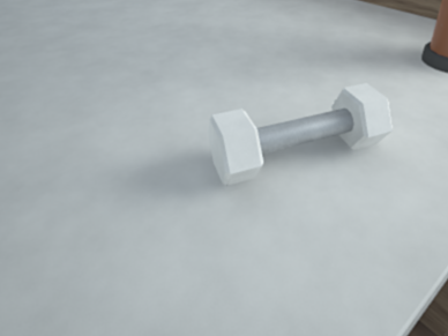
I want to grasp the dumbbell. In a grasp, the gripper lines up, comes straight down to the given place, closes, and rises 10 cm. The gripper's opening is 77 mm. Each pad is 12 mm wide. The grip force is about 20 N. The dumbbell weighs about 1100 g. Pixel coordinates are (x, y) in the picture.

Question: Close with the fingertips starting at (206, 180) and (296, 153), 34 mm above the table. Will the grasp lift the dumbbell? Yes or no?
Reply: No
